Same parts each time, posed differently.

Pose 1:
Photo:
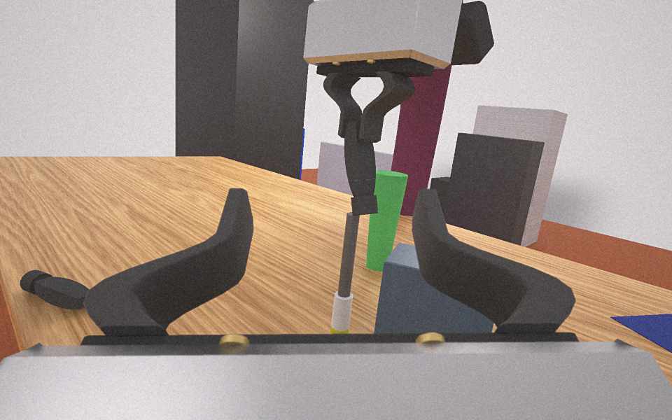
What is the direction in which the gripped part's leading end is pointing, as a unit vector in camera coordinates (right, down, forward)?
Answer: [0.10, 0.99, 0.00]

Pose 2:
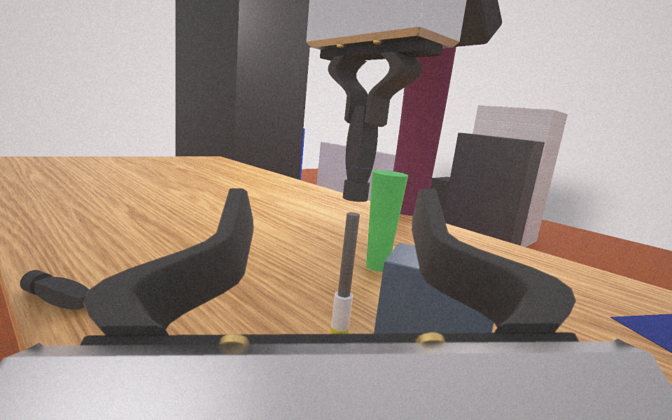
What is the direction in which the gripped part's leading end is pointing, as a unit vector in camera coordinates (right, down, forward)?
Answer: [-0.11, 0.97, 0.24]

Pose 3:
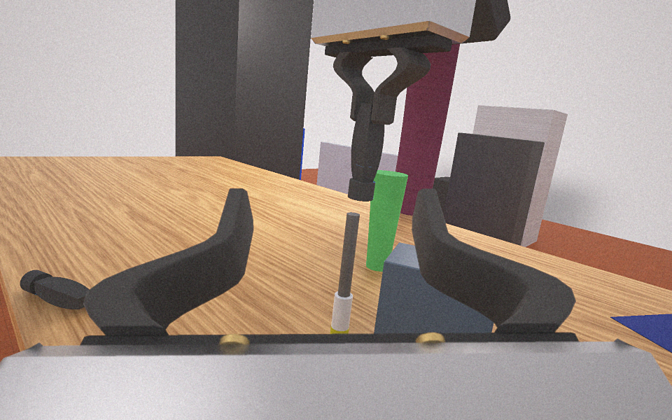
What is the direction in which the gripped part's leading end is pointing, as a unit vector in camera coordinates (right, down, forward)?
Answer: [-0.11, 0.96, 0.27]

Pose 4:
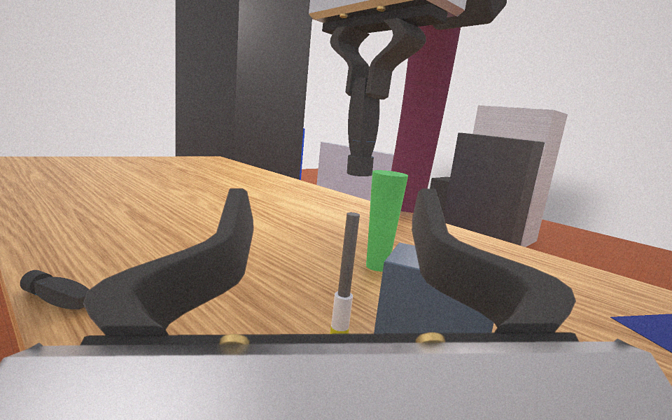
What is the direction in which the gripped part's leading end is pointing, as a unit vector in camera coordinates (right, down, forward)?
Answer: [-0.06, 0.96, 0.27]

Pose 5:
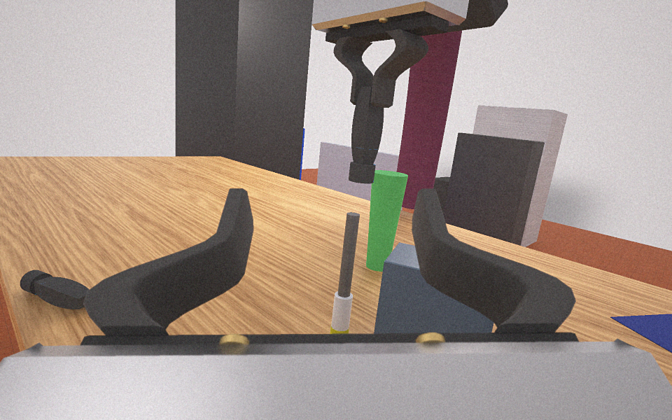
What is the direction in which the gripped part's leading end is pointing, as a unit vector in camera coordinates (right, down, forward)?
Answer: [-0.10, 0.97, 0.24]

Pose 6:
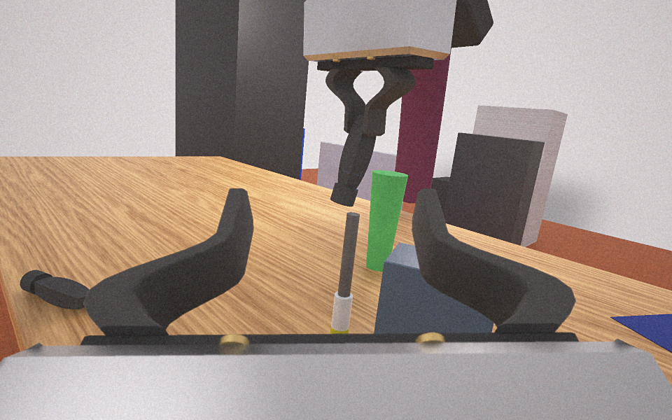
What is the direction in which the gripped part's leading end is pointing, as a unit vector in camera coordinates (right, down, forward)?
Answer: [-0.29, 0.93, 0.21]
